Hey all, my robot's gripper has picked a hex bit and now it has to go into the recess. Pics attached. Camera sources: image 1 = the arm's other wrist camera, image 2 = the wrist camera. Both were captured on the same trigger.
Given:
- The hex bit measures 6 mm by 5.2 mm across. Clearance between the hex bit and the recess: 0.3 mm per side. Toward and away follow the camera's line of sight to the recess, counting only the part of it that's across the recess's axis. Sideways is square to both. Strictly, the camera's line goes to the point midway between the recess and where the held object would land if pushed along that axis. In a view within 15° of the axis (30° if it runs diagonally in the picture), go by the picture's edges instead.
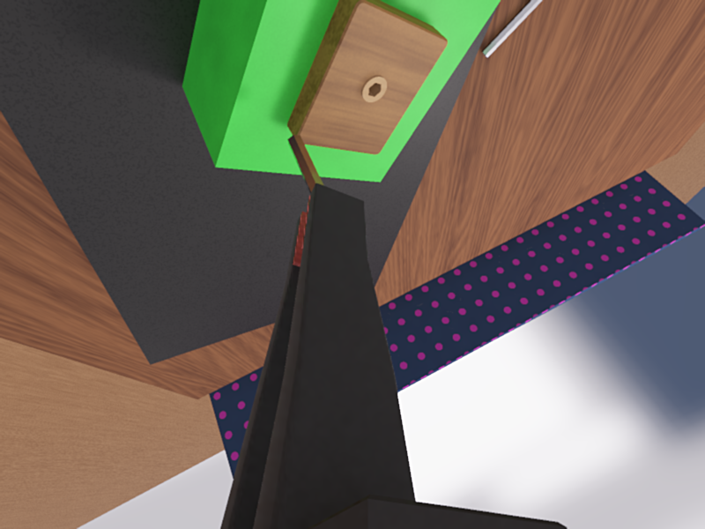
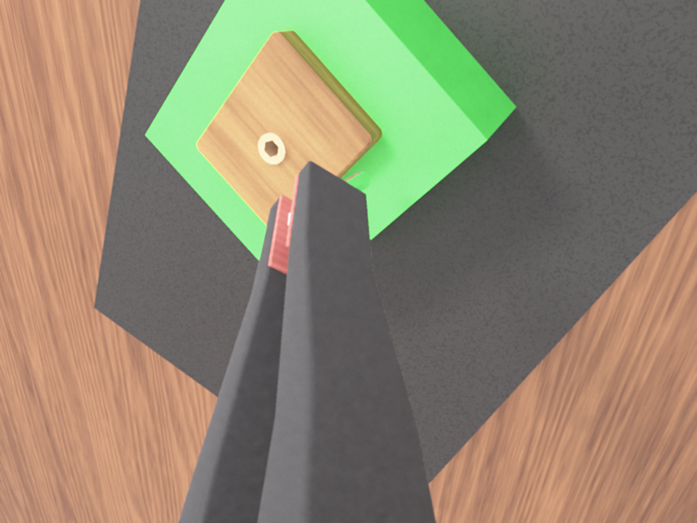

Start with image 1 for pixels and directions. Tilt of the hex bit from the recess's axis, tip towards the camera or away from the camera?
towards
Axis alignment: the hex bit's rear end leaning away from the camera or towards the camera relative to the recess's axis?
away
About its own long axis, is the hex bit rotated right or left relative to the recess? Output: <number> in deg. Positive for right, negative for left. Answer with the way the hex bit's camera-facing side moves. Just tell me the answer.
-3
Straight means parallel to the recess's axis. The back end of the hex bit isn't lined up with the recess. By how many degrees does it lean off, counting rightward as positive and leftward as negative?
-5°
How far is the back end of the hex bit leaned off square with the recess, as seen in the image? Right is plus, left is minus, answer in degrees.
-5°
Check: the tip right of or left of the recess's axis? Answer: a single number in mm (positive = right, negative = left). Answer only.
-37
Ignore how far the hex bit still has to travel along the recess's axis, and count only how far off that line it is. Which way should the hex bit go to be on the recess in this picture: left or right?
right
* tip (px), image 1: (294, 139)
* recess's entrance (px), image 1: (374, 89)
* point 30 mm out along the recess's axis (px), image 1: (411, 135)
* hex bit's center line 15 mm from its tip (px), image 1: (307, 168)
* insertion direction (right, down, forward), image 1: [-0.44, -0.77, 0.47]
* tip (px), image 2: (362, 179)
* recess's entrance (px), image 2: (271, 148)
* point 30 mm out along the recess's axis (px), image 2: (220, 171)
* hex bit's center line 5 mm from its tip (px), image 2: (357, 182)
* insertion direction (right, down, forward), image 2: [0.41, -0.41, 0.81]
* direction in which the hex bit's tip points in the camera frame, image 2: [0.35, -0.35, 0.87]
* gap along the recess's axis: 8 mm
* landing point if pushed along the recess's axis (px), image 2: (371, 172)
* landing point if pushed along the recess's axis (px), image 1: (286, 127)
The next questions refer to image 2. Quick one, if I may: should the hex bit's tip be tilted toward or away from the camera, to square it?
Toward
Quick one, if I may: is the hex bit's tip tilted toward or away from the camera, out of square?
Away
